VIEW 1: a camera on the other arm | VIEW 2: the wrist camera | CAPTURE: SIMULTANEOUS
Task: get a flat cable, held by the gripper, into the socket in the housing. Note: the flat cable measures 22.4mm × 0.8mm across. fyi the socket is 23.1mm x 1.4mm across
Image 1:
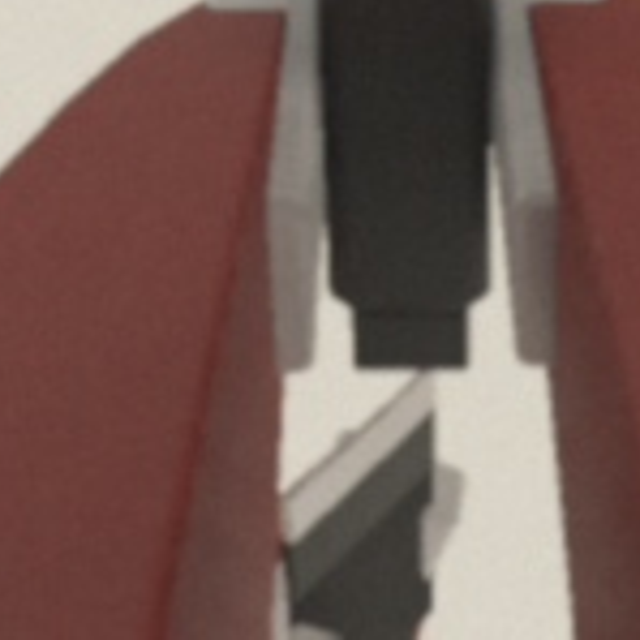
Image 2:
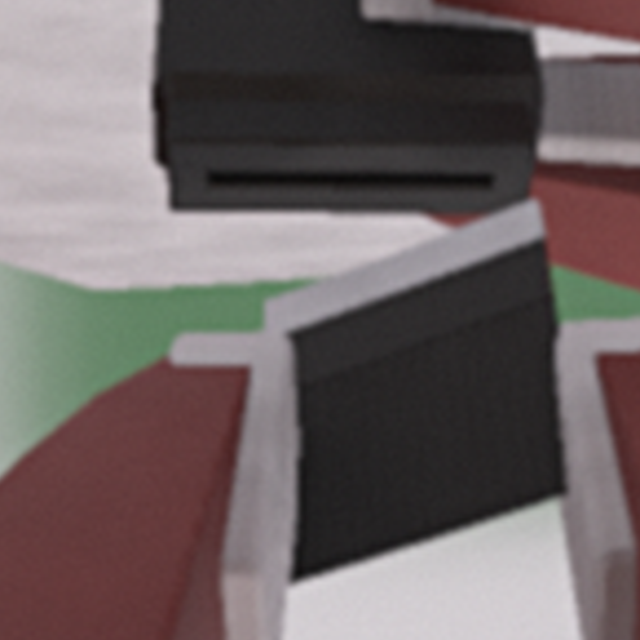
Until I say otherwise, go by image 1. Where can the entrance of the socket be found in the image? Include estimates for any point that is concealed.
(415, 271)
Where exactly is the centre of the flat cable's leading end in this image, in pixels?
(363, 428)
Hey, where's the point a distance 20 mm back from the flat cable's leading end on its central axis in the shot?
(366, 619)
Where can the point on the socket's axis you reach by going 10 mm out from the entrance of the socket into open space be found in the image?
(417, 378)
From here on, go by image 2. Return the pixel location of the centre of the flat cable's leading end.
(400, 255)
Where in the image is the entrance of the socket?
(350, 180)
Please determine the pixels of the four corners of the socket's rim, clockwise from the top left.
(208, 172), (492, 175), (490, 187), (208, 185)
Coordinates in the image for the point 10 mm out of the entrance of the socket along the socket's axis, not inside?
(355, 268)
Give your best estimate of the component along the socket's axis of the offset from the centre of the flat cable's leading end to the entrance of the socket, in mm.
13 mm
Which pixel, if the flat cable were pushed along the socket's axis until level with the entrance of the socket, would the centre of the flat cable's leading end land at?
(391, 141)
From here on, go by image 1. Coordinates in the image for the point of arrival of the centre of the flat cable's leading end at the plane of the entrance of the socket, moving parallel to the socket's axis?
(358, 291)
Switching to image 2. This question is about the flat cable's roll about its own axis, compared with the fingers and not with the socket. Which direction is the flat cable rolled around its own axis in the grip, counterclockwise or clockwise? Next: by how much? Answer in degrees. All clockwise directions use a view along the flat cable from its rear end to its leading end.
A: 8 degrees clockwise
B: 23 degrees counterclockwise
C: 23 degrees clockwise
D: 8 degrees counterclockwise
B
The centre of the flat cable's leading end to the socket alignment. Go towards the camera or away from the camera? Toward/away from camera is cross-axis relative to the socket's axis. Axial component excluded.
Away
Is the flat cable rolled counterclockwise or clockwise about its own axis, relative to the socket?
Counterclockwise
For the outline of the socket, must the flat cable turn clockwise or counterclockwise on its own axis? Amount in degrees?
Clockwise, 28 degrees
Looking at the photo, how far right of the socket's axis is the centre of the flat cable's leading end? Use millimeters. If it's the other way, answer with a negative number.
3
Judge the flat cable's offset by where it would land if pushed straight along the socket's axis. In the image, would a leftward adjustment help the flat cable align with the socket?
Yes
